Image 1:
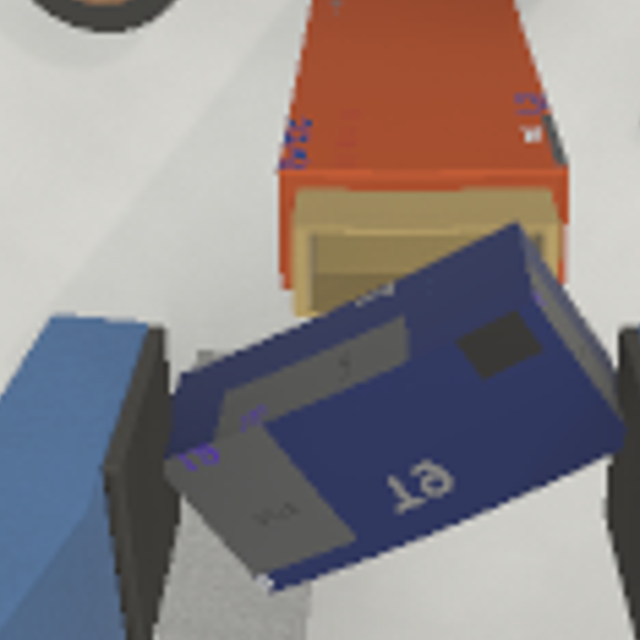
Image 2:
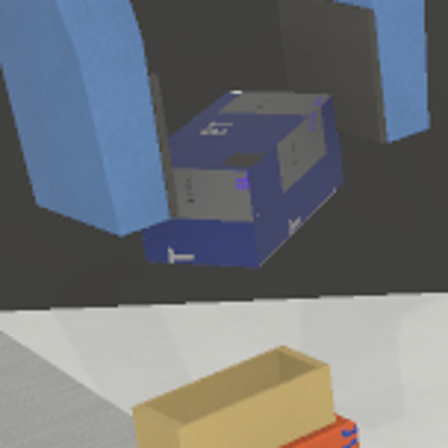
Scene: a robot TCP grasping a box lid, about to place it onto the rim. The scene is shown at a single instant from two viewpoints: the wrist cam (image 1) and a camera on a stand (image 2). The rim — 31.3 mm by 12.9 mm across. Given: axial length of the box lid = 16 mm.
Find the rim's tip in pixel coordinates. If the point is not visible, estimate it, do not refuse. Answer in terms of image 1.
(426, 274)
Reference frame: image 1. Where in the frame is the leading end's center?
(393, 370)
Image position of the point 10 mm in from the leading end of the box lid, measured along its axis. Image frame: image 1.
(394, 427)
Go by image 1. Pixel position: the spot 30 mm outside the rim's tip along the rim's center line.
(434, 415)
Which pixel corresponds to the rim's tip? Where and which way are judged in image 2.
(232, 385)
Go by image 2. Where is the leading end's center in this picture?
(249, 221)
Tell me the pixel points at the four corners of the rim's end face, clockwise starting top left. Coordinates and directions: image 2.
(131, 407), (282, 344), (329, 364), (177, 429)
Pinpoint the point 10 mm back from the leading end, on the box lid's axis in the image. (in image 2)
(241, 162)
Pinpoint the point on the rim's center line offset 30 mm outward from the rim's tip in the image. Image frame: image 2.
(209, 217)
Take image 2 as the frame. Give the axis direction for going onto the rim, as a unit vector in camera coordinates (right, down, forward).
[0.06, 0.90, 0.44]
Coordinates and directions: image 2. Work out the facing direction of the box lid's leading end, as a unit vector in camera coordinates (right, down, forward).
[0.06, 0.90, 0.44]
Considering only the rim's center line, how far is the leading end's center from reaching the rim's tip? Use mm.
29.2 mm
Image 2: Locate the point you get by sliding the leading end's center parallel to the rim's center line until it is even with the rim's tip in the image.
(270, 386)
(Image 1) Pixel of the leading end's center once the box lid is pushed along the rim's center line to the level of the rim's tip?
(392, 237)
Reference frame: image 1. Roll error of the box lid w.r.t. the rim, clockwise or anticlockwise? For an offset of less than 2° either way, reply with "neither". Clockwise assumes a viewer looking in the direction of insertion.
anticlockwise
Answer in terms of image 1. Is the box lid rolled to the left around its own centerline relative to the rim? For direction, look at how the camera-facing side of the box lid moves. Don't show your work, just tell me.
yes
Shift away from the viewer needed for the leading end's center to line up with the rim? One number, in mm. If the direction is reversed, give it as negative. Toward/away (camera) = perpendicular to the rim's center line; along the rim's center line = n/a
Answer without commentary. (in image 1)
5.3
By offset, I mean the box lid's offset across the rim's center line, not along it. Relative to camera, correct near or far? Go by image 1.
Far
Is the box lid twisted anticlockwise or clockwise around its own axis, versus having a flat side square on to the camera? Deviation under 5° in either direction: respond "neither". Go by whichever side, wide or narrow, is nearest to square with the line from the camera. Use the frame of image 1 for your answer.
anticlockwise
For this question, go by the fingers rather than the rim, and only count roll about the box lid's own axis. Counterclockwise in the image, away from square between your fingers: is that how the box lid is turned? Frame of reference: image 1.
Yes
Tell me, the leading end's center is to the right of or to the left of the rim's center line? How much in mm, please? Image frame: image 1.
3.8 mm left
